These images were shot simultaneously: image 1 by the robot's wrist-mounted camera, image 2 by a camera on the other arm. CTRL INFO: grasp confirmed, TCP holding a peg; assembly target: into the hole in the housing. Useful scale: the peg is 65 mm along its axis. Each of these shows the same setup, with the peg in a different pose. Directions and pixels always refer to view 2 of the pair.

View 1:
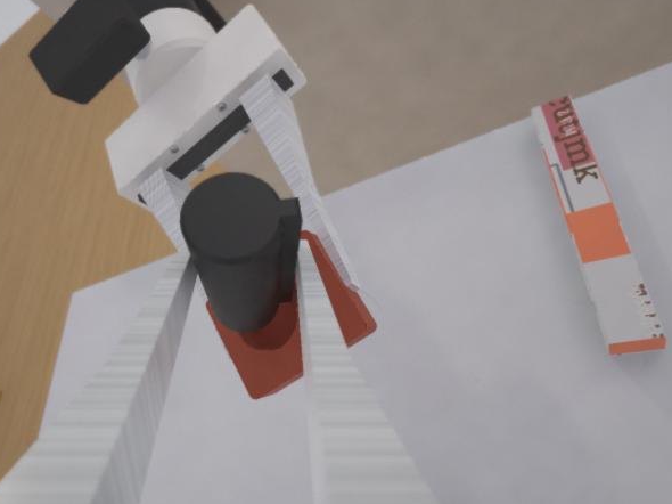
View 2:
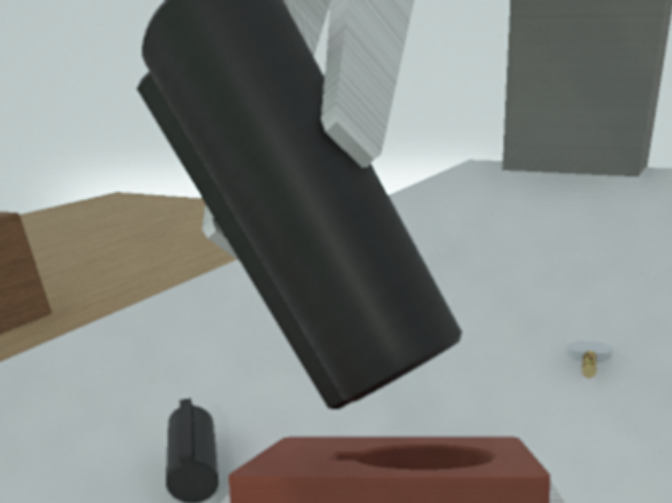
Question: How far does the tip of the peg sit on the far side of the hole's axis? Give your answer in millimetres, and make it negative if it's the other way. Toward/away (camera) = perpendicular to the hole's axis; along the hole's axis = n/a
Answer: -5
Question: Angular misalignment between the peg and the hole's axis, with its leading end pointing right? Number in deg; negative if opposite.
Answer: 29
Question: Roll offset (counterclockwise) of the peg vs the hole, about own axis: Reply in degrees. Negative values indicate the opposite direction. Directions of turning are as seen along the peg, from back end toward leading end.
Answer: -20

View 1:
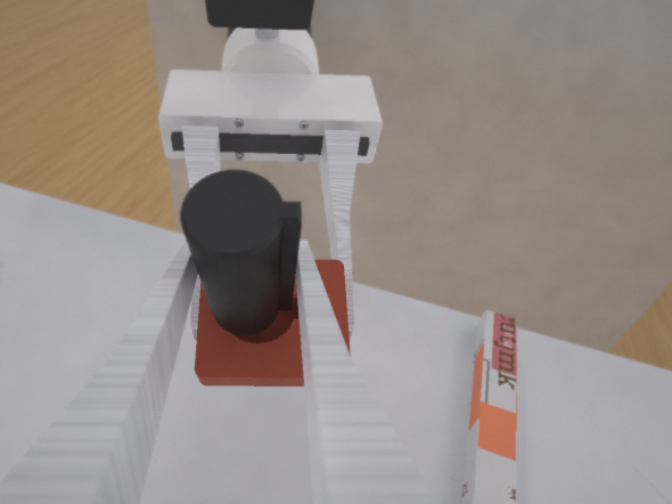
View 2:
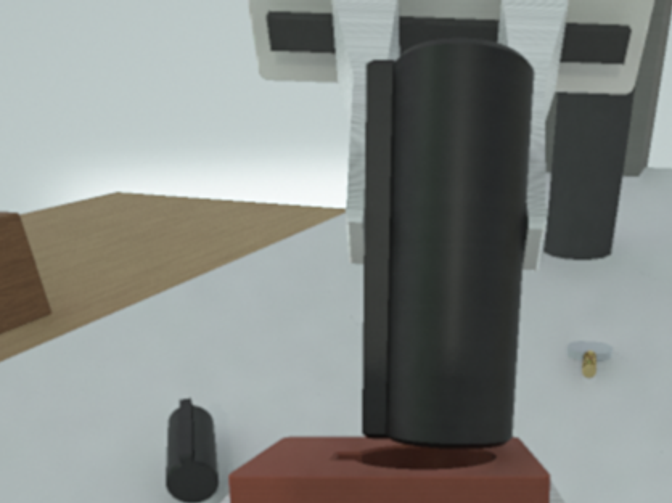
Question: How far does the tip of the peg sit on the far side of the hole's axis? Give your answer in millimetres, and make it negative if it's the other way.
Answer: 0
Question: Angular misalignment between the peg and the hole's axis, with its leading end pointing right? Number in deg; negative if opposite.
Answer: -2
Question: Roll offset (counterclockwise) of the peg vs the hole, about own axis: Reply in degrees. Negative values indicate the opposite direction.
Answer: 0

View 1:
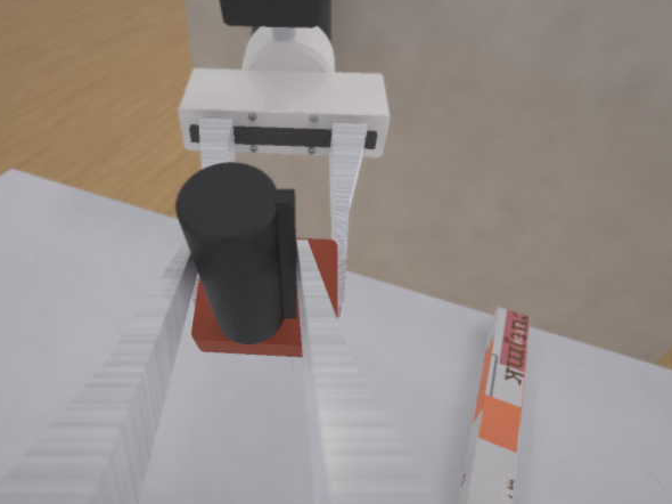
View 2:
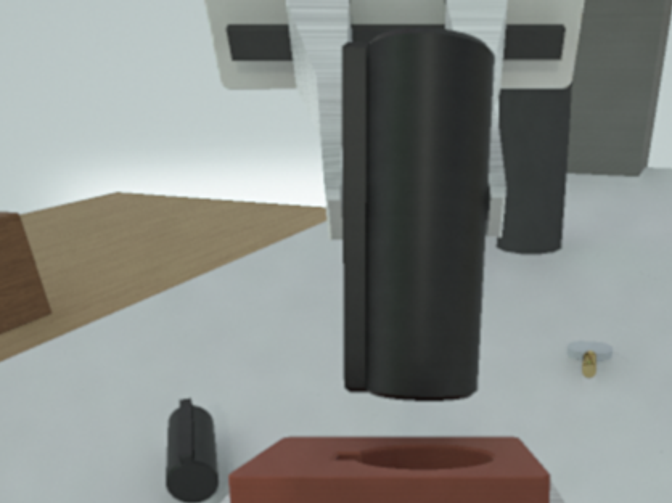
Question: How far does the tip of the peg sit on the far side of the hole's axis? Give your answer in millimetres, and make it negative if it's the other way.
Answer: 18
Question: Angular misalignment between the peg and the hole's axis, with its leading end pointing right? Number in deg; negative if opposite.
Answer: -2
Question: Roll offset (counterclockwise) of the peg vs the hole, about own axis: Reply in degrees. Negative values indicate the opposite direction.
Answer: 3

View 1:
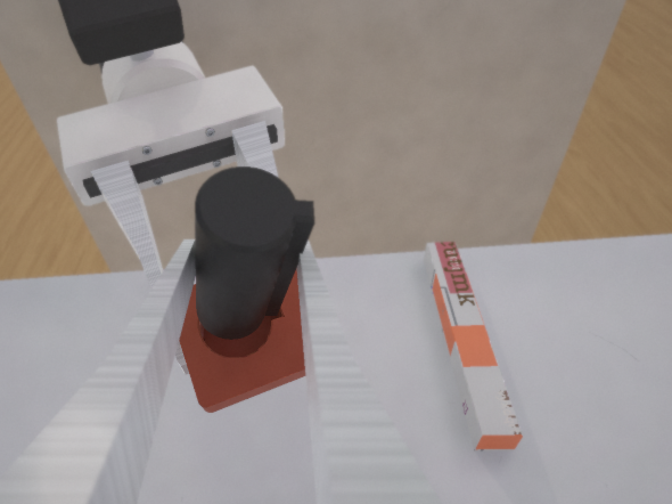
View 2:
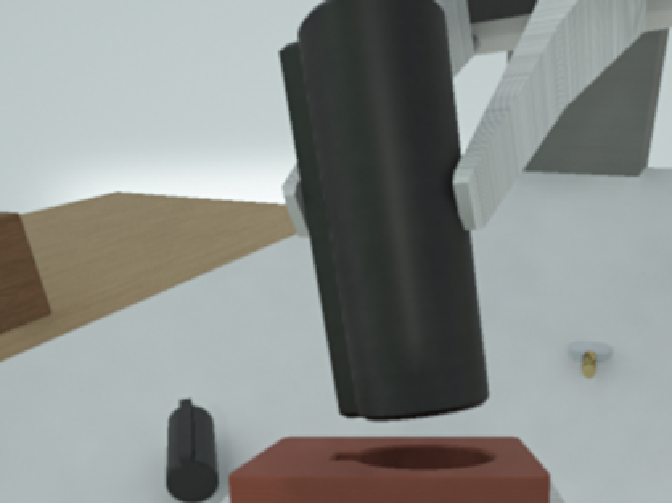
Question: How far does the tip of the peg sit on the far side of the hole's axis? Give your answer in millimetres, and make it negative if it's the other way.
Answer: -3
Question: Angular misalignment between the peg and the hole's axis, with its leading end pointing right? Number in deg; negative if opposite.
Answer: 8
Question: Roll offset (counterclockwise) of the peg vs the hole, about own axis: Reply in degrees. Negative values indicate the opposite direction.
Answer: -20

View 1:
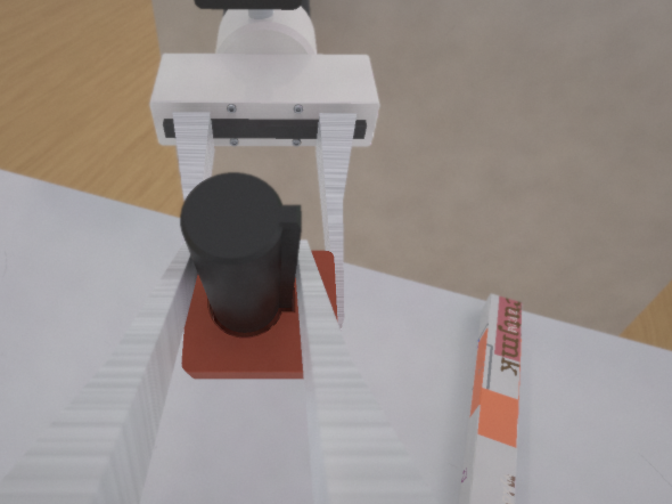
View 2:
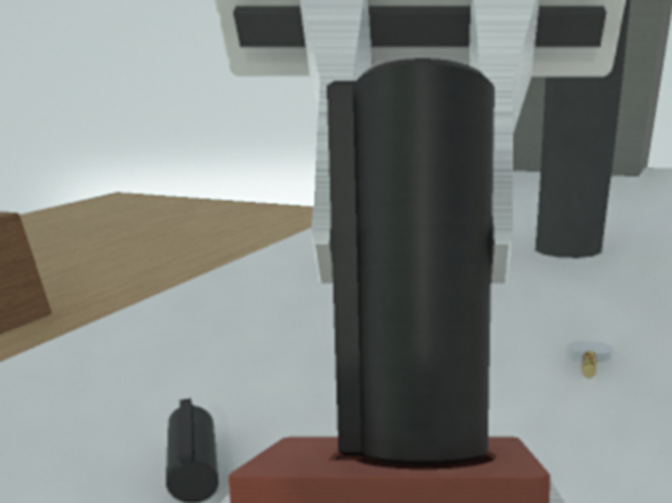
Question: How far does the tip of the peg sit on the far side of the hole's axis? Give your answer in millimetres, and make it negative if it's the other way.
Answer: 0
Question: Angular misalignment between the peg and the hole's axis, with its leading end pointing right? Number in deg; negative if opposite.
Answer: 0
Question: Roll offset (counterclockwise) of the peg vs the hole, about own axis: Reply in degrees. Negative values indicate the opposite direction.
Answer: 0
